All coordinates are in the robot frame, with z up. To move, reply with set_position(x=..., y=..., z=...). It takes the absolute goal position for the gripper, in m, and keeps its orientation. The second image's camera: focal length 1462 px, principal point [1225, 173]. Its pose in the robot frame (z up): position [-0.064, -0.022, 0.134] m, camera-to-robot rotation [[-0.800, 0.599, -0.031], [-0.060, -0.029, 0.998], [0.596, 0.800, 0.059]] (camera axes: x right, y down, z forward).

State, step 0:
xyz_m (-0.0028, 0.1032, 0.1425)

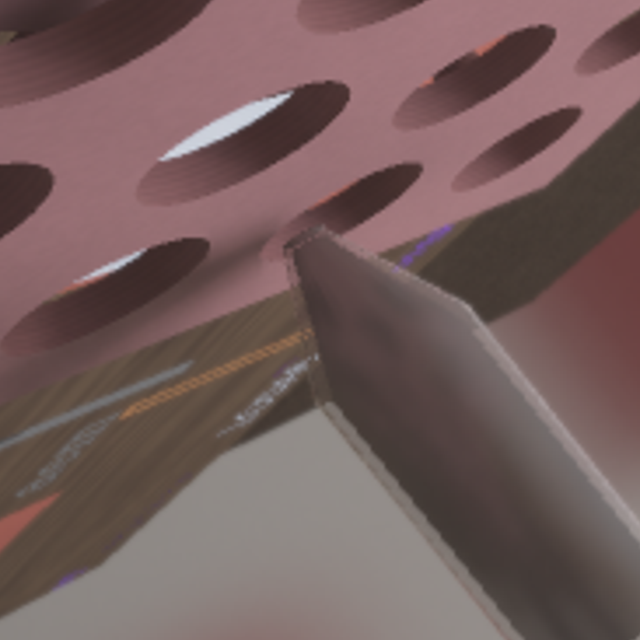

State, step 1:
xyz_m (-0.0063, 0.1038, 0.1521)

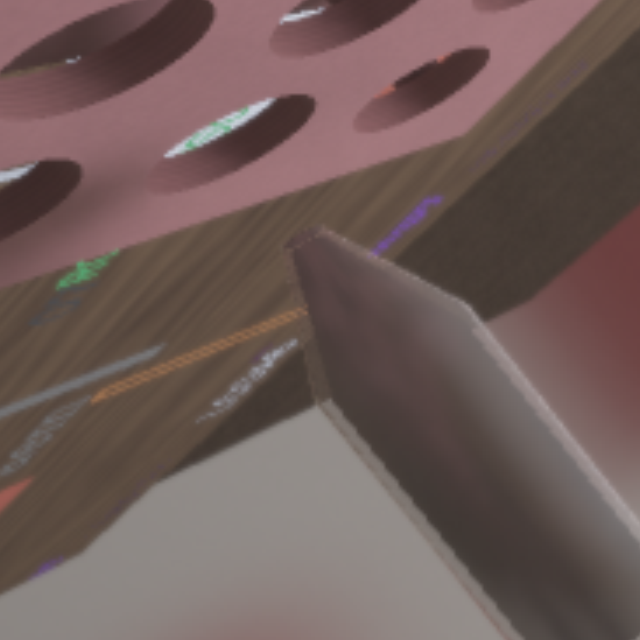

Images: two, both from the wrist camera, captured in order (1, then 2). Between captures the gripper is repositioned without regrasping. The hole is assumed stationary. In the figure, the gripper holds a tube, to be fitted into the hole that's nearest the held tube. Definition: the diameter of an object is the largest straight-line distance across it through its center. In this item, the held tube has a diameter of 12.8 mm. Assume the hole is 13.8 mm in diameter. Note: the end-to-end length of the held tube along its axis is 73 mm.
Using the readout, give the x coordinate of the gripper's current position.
-0.0063
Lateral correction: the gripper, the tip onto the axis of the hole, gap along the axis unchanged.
set_position(x=-0.0040, y=0.1092, z=0.1521)
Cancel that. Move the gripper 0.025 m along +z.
set_position(x=-0.0063, y=0.1038, z=0.1771)
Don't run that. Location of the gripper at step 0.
(-0.0028, 0.1032, 0.1425)
